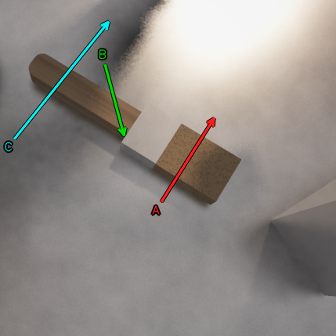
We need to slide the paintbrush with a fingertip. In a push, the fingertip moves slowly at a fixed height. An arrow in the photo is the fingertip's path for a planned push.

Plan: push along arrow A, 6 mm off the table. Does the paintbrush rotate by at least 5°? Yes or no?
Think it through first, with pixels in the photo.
The push goes from (161, 201) to (213, 118).
In the photo, it goes mostly up.
The center of mass is at (137, 128).
The push's line passes right of the center of mass.
Pushing up, right of the center of mass, turns it counterclockwise.
Answer: Yes
